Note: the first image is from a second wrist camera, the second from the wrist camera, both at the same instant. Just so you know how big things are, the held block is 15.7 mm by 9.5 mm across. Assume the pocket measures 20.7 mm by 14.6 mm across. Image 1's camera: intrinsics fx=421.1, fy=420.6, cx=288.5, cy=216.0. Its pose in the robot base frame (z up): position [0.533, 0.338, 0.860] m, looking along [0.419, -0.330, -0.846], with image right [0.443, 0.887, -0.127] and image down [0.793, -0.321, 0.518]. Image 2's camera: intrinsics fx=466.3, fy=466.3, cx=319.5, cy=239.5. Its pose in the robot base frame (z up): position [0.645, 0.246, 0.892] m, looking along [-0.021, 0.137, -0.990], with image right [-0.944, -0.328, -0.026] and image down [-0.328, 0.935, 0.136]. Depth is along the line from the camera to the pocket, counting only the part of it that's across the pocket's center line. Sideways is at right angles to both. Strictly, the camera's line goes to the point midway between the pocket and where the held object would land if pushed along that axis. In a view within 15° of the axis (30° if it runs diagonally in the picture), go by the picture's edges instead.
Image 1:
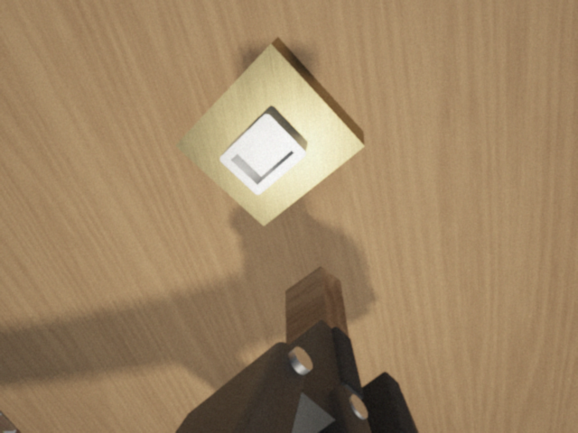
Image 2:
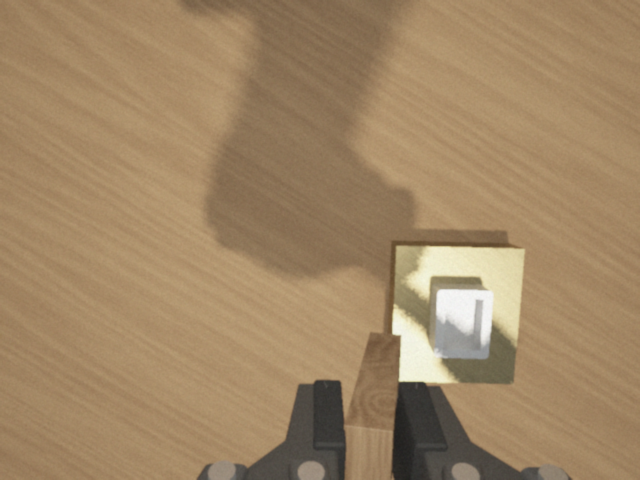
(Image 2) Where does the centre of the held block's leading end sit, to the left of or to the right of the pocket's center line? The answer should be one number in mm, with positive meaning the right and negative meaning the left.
-29
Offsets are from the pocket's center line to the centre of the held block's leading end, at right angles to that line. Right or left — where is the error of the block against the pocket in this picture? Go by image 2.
Left
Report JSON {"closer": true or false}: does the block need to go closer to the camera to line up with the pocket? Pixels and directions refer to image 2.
{"closer": false}
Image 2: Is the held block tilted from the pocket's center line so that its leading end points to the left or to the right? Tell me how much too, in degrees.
9° right
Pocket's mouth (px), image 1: (262,156)
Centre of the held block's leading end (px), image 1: (312,285)
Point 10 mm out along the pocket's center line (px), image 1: (257,167)
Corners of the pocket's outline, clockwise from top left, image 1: (230,159), (267,125), (294,153), (257,185)
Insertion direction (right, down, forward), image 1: [0.13, -0.52, 0.85]
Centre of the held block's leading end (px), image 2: (384,357)
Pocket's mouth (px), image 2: (463,324)
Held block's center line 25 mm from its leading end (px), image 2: (378,397)
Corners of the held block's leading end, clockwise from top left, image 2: (370,331), (401,334), (399,383), (368,380)
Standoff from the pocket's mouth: 41 mm
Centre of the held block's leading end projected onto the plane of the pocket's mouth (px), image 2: (373,317)
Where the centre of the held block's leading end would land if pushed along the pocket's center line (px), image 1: (320,219)
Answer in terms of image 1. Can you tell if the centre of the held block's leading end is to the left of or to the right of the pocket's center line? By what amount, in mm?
29 mm right
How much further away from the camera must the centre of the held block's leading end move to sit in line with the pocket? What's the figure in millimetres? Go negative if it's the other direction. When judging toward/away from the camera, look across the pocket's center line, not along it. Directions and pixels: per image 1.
-21
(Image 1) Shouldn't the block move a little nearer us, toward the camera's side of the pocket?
Yes
